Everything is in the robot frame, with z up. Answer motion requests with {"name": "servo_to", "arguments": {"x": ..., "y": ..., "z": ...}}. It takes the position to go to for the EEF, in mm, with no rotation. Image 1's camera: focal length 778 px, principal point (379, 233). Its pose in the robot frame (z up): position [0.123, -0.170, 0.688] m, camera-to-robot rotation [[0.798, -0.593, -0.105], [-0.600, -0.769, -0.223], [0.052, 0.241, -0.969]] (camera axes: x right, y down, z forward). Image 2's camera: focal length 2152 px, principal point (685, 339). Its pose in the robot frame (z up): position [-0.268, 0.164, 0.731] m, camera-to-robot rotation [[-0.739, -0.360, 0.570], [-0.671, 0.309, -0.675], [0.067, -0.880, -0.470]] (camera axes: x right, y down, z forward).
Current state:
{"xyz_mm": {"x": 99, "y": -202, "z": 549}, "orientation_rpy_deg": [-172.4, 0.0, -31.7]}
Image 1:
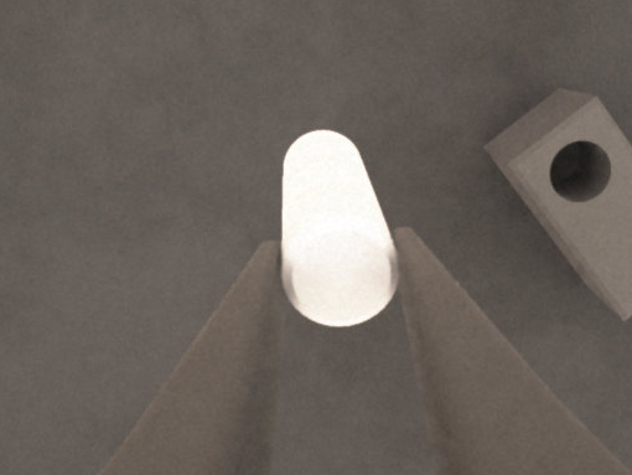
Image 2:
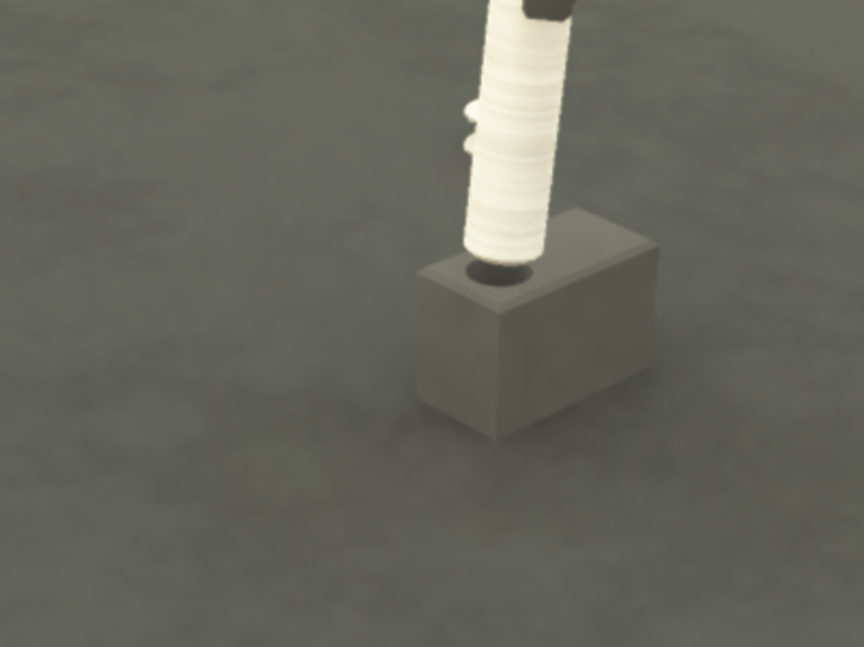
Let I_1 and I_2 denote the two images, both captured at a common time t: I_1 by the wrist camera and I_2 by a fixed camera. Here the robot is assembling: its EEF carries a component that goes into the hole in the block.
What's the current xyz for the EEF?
{"x": 99, "y": -202, "z": 549}
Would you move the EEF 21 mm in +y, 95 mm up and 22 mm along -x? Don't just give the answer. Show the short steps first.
Now at {"x": 99, "y": -202, "z": 549}
Move by {"x": -22, "y": 21, "z": 95}
x: 99 - 22 = 77
y: -202 + 21 = -181
z: 549 + 95 = 644
So: {"name": "servo_to", "arguments": {"x": 77, "y": -181, "z": 644}}
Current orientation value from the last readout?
[-172.4, 0.0, -31.7]
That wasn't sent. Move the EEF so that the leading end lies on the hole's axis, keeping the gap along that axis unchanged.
{"name": "servo_to", "arguments": {"x": 161, "y": -261, "z": 549}}
